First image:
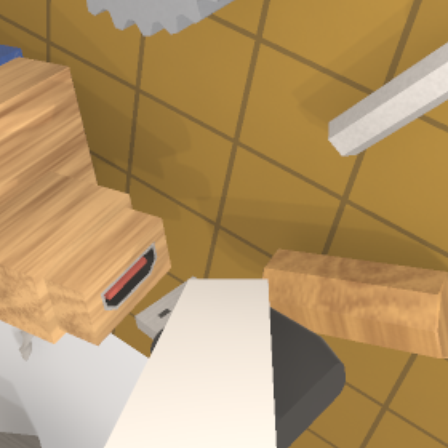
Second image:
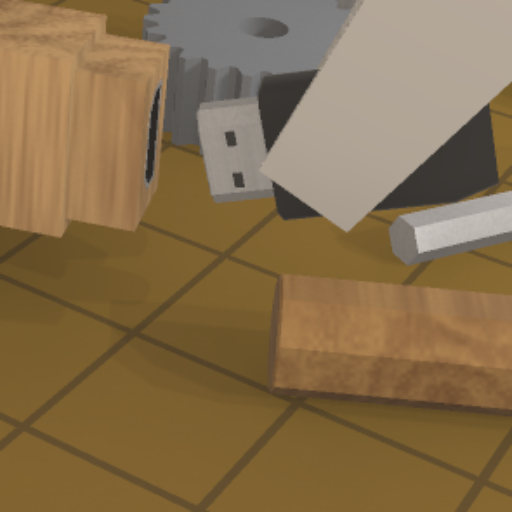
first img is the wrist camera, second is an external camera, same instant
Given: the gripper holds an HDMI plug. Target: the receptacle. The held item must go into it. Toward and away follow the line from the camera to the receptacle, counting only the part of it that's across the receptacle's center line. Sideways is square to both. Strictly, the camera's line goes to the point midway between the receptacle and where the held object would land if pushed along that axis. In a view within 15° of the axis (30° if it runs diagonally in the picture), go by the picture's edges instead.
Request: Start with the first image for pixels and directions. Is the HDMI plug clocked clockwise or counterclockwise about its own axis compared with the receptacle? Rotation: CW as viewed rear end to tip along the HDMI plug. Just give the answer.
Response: Clockwise
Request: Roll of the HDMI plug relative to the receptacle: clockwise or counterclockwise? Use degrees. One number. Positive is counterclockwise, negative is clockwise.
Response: -2.1
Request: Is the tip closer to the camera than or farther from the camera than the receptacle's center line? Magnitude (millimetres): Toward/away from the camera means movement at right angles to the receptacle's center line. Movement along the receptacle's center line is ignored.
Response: Farther, 2.3 mm
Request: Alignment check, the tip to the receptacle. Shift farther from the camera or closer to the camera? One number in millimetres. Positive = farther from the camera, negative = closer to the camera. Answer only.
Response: -2.3
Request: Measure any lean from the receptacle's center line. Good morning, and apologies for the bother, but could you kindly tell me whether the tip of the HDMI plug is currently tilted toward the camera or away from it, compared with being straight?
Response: Away
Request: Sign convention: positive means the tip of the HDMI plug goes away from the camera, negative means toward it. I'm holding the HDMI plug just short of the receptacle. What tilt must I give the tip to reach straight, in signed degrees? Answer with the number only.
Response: -13.9
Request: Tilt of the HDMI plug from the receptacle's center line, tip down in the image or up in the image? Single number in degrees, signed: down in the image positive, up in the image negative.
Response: -9.3
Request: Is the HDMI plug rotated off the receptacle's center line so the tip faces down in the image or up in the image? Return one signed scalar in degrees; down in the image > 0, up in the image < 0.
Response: -9.3
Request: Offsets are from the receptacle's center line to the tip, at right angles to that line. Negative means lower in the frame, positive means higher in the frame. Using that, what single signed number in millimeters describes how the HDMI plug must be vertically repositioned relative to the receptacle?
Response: +2.1 mm
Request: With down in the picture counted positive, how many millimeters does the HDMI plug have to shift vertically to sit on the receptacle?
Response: -2.1 mm
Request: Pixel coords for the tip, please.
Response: x=166, y=304
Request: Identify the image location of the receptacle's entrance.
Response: x=131, y=279
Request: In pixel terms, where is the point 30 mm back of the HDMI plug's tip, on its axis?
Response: x=273, y=377
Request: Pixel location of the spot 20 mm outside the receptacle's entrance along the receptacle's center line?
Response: x=214, y=309
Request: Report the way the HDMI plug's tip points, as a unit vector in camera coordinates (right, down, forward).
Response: [-0.73, -0.18, 0.66]
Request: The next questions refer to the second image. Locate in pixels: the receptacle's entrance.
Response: x=152, y=137
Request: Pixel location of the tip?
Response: x=206, y=156
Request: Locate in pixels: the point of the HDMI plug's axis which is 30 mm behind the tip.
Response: x=425, y=131
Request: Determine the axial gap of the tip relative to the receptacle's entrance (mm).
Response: 8.4 mm
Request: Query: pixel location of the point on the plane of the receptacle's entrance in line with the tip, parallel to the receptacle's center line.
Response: x=147, y=145
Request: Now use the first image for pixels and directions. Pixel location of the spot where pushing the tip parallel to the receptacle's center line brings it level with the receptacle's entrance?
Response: x=133, y=291
